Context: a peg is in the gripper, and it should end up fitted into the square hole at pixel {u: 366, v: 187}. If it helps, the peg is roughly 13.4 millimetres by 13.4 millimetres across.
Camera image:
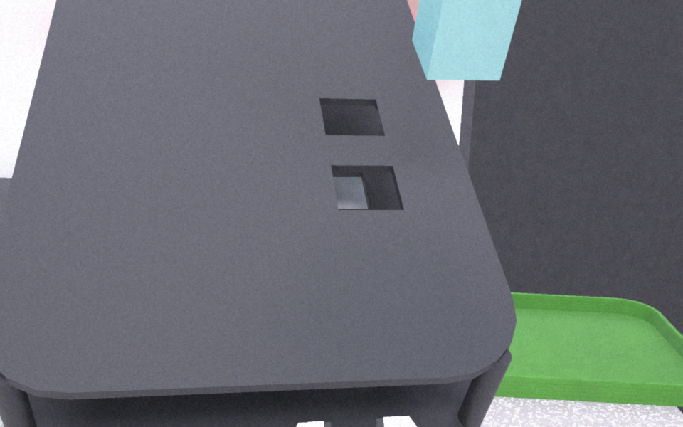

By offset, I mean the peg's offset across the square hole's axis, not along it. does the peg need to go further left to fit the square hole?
yes
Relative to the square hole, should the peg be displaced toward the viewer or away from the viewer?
Toward the viewer
